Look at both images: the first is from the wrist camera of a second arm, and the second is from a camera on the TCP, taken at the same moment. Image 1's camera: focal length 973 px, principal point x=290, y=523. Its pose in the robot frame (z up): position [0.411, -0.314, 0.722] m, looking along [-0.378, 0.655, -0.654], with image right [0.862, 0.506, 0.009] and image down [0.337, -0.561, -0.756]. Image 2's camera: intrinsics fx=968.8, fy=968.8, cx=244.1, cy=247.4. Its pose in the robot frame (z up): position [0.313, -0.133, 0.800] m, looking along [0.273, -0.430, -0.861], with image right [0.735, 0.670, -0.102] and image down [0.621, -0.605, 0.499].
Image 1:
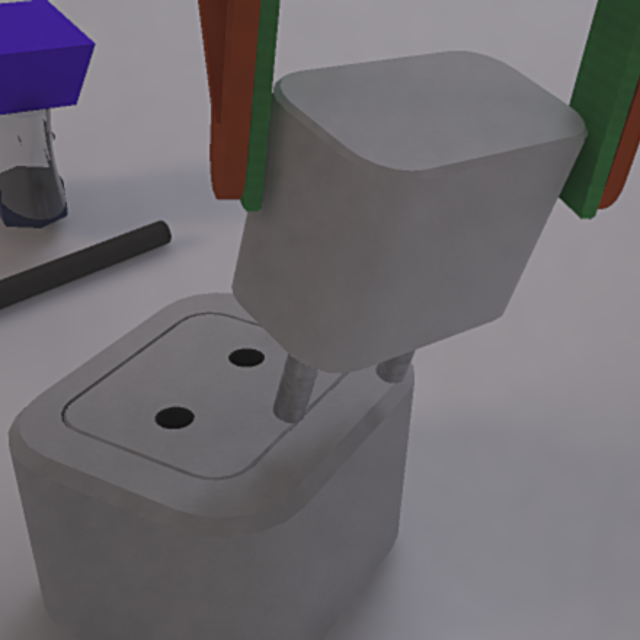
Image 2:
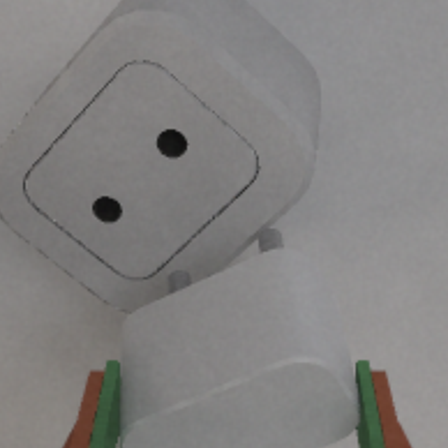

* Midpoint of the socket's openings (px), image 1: x=212, y=386
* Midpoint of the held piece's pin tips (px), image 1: x=340, y=394
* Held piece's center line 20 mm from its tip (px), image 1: x=382, y=272
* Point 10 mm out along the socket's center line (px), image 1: x=209, y=326
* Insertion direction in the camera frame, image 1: [-0.01, 0.76, 0.65]
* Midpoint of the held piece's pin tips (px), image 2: x=223, y=256
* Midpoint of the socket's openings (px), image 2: x=138, y=177
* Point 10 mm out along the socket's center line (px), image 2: x=127, y=202
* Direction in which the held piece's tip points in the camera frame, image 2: [-0.08, -0.64, 0.77]
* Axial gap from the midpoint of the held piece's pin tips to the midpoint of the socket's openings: 4.9 mm
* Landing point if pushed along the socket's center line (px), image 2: x=226, y=243
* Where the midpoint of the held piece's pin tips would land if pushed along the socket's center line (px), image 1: x=338, y=423

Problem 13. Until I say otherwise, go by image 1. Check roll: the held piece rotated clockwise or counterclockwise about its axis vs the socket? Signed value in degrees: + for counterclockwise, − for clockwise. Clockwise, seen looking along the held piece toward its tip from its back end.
-20.1

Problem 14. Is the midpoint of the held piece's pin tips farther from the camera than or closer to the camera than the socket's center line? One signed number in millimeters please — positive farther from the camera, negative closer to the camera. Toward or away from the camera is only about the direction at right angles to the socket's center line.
-9.6

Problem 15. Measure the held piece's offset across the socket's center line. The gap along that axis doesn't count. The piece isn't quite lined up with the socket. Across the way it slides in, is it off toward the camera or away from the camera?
toward

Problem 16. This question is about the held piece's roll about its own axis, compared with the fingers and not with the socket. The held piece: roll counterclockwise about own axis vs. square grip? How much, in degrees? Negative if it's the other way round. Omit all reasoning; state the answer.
27.7

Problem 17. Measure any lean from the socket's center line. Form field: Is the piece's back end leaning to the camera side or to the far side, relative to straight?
The back end leans 7.6° to the camera side.

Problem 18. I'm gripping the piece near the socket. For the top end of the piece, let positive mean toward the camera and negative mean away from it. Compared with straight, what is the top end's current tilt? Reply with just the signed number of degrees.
7.6

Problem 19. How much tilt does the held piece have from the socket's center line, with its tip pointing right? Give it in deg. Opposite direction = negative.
-12.0

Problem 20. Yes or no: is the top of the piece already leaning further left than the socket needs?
no

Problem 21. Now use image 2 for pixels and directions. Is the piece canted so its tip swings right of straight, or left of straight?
Left
